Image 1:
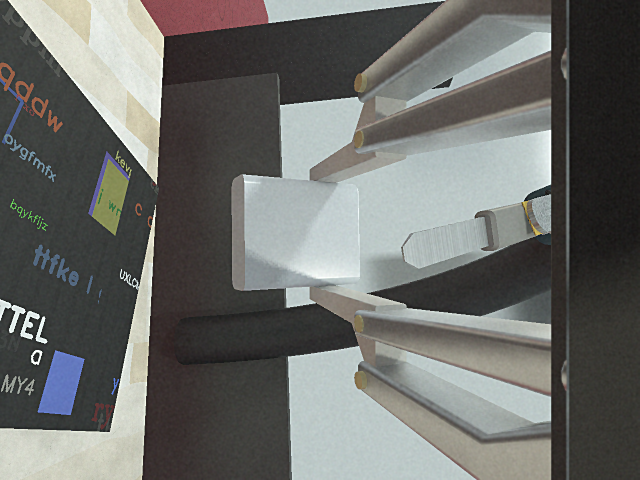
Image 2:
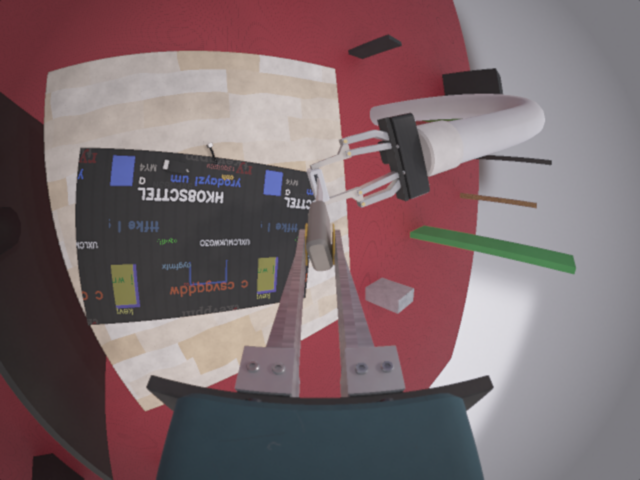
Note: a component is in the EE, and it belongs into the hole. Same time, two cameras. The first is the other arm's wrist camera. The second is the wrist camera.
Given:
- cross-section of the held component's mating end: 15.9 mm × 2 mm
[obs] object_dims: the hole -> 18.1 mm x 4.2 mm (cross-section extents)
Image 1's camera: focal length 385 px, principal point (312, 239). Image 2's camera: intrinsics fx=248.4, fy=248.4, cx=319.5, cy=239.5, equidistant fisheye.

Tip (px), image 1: (403, 254)
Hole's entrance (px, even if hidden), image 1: (349, 247)
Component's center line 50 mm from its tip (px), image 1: (465, 236)
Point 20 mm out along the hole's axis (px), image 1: (389, 247)
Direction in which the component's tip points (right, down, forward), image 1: [-0.78, 0.15, -0.61]
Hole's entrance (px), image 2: (317, 182)
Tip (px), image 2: (319, 182)
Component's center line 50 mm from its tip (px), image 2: (319, 202)
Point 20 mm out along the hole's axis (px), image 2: (319, 184)
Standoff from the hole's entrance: 27.3 mm
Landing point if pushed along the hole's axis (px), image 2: (317, 179)
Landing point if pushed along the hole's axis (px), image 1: (349, 255)

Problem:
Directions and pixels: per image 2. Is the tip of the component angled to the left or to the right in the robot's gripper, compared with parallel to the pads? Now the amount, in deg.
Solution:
0.0°

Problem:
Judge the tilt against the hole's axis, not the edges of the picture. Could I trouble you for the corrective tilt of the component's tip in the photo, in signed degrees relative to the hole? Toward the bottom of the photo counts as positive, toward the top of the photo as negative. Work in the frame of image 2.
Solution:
+11.7°

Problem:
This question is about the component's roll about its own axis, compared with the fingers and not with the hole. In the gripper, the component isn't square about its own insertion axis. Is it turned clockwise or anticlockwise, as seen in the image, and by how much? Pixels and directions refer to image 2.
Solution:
anticlockwise, 14.4°

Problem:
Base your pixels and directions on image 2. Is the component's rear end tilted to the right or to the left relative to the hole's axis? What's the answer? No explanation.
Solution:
Left

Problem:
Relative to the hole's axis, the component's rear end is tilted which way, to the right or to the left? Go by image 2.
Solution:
Left

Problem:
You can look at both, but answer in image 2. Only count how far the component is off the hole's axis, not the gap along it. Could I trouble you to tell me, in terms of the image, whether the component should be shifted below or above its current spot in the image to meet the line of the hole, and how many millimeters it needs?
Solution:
Below, 2.9 mm
